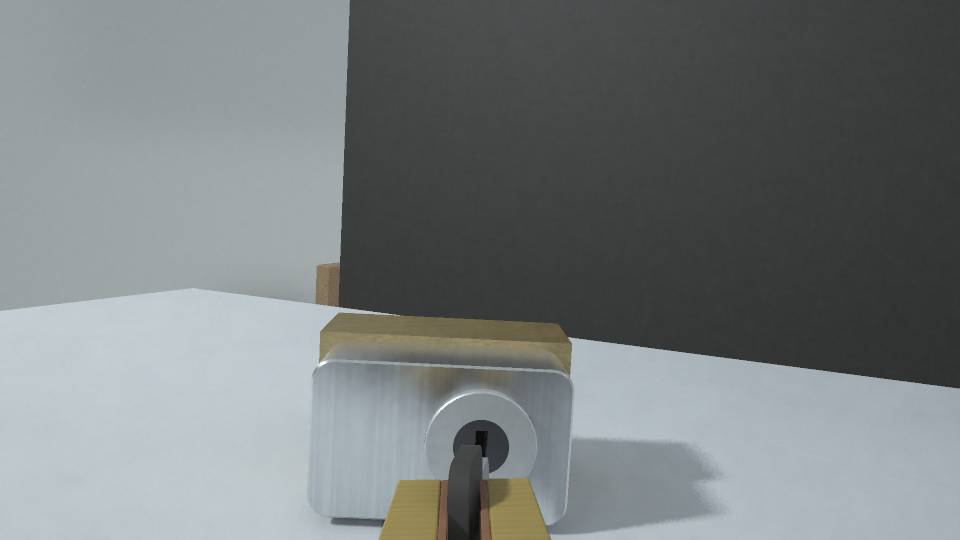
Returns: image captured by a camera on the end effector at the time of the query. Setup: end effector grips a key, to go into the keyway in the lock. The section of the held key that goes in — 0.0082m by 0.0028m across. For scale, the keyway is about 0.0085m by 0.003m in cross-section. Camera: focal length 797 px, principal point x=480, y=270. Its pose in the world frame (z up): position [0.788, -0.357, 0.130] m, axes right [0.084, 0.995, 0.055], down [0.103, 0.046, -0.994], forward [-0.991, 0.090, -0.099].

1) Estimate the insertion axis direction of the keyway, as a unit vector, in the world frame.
[-1.00, 0.06, 0.00]
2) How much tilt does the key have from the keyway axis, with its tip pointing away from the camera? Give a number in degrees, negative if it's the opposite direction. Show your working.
Tip at x=483, y=471
30 mm back along its center line: x=467, y=514
If it were straight, that would be at x=487, y=526
The difference has a component of 13.4 px nearer to the camera
At about 5.0 px/mm, that's 13.4 / 5.0 = 2.7 mm
Its rear end leans asin(2.7 / 30) = 5° that way, so its tip points further from the camera
=> 5
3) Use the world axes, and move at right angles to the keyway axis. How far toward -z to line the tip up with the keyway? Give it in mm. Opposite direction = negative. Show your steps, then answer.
Move to the right ≈ -0.1 mm, along [0.06, 0.99, 0.13]
Move further from the camera ≈ 0.0 mm, along [0.01, 0.13, -0.99]
z: -0.1 × 0.13 + 0.0 × -0.99 = 0.0 mm
=> 0.0
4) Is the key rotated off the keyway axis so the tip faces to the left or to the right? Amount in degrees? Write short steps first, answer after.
Tip at x=483, y=471
30 mm back along its center line: x=467, y=514
If it were straight, that would be at x=487, y=526
The difference has a component of 19.5 px to the left
At about 5.2 px/mm, that's 19.5 / 5.2 = 3.8 mm
Its rear end leans asin(3.8 / 30) = 7° that way, so its tip points to the right
=> Right, 7°
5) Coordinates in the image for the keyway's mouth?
x=481, y=447
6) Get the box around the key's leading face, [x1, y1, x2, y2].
[477, 466, 489, 477]
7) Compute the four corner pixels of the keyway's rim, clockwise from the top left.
x=475, y=430, x=488, y=431, x=486, y=463, x=474, y=463
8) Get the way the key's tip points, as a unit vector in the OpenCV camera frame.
[0.11, -0.02, 0.99]
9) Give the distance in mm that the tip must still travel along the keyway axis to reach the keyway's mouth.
17.6 mm
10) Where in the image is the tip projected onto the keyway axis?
x=482, y=471
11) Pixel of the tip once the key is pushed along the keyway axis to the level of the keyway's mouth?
x=481, y=447
